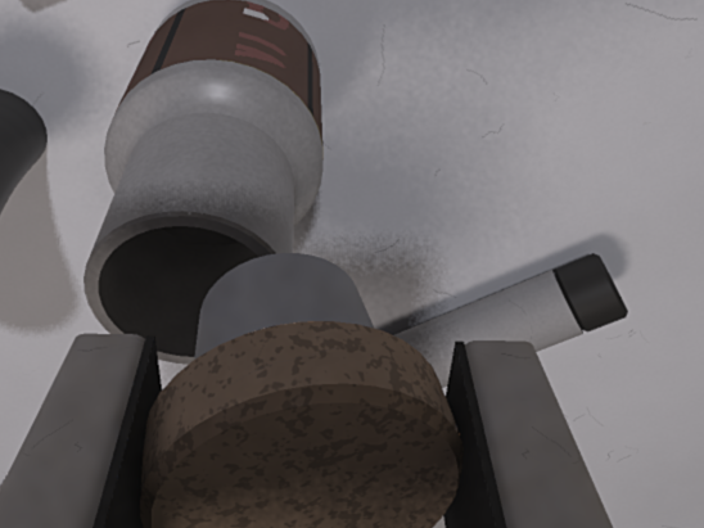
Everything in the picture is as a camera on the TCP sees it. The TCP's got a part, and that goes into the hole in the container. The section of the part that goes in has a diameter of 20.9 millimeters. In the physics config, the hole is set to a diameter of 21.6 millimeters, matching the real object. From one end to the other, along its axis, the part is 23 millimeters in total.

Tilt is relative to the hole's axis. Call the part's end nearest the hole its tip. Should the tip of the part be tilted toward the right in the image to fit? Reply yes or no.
yes
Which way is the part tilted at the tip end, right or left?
Left
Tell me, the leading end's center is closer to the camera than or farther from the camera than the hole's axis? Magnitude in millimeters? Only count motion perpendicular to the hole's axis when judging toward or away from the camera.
2.5 mm closer
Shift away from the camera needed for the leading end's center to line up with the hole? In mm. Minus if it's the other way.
2.5
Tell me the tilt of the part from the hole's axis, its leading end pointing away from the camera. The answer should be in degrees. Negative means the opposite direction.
1.3
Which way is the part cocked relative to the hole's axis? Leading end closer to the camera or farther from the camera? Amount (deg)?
1.3° farther
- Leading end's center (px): (281, 315)
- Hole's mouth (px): (188, 295)
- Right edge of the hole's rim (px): (275, 304)
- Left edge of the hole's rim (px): (98, 286)
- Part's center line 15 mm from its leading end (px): (297, 426)
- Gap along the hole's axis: 4.2 mm
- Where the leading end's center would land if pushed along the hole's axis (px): (282, 289)
